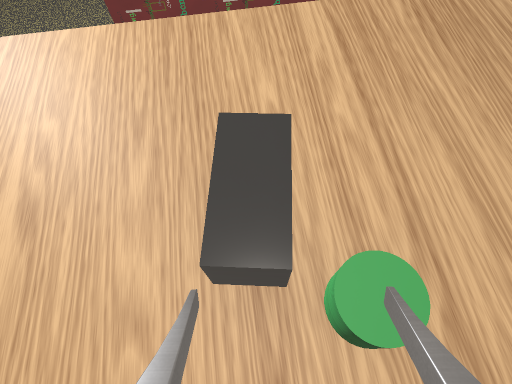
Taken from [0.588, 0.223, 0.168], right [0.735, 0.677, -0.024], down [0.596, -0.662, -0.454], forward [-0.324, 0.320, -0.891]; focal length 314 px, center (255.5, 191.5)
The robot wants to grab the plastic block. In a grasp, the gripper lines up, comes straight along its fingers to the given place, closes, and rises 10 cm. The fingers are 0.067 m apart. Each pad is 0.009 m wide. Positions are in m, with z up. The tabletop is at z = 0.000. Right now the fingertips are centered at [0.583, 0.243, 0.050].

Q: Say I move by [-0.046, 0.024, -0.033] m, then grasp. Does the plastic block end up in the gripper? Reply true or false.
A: true
